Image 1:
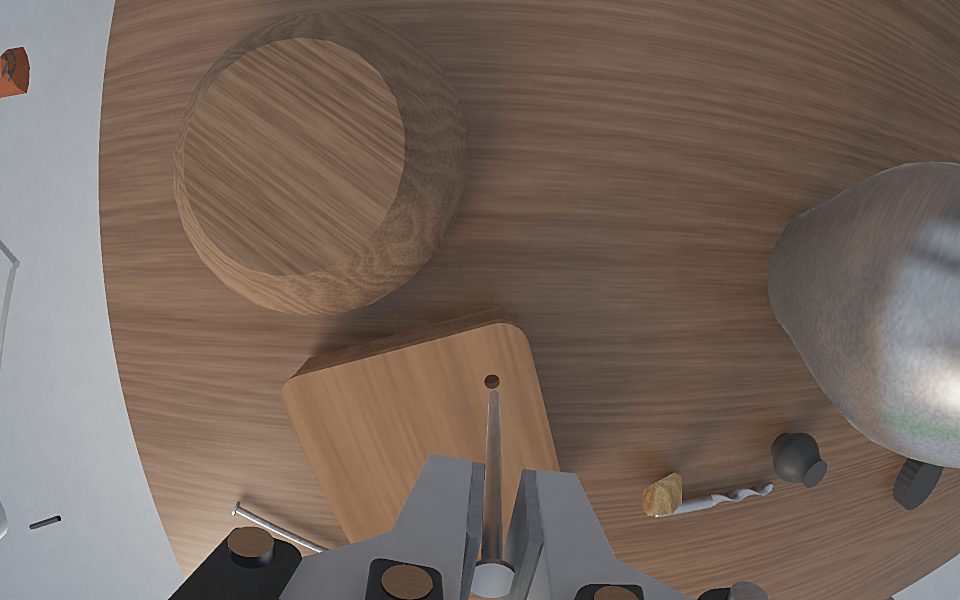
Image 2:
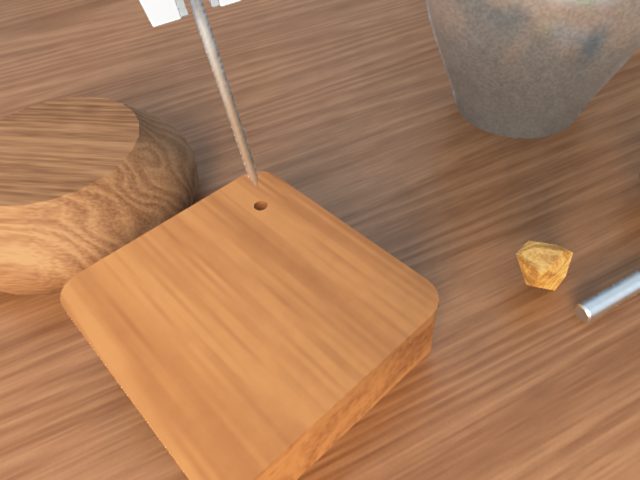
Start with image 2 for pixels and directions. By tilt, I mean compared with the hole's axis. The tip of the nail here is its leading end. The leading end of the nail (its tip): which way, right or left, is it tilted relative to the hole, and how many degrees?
Right, 5°

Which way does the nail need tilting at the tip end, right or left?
Left

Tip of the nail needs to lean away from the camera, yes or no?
Yes

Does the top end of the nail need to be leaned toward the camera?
Yes

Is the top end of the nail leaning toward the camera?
No
